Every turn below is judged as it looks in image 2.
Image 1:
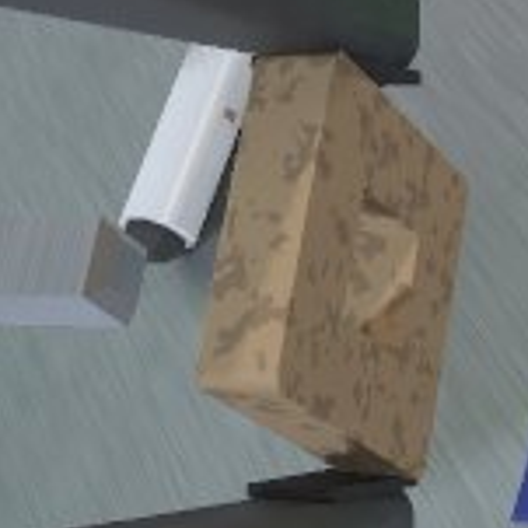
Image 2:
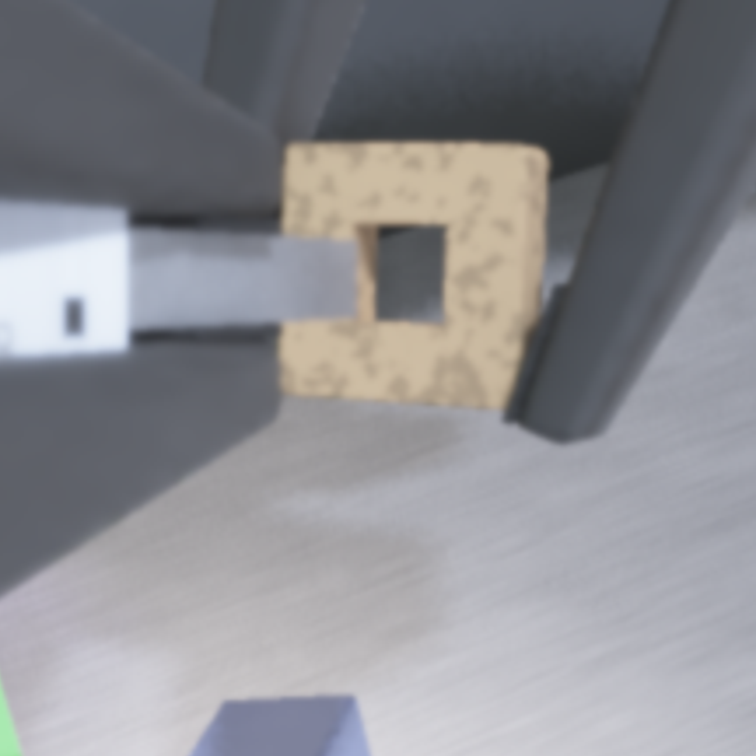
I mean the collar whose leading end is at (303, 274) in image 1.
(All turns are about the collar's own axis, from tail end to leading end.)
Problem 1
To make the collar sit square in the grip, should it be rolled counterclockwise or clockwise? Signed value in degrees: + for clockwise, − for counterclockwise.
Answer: 20
